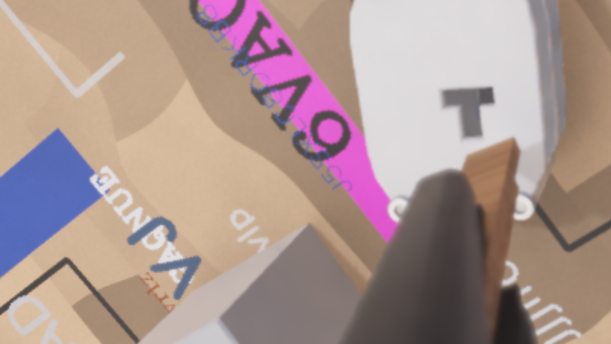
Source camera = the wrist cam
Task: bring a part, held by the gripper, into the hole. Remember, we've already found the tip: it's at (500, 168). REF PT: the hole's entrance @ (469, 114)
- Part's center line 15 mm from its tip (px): (493, 196)
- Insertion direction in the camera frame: [0.21, -0.37, 0.90]
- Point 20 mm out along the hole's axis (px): (443, 148)
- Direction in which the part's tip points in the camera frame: [0.10, -0.35, 0.93]
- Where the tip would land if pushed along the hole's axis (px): (511, 149)
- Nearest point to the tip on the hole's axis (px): (456, 131)
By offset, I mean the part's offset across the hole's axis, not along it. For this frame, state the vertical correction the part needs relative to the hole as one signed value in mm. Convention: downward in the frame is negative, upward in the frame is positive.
+6 mm
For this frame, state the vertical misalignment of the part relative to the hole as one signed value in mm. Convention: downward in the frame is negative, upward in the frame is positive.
-6 mm
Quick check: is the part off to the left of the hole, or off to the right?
It's off to the right.
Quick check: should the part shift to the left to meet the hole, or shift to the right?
It should shift to the left.
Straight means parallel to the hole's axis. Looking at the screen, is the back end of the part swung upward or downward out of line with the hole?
upward
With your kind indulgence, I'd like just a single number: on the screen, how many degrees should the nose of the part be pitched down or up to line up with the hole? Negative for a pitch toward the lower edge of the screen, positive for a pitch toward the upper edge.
+1.8°
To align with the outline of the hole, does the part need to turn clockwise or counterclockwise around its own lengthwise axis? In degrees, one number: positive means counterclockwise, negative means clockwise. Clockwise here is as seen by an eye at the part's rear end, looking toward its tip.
-17.8
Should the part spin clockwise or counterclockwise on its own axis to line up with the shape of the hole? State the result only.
Clockwise
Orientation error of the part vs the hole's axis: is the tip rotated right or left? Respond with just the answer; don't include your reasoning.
Left
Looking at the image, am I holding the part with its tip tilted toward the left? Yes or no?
Yes
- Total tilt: 6.9 degrees
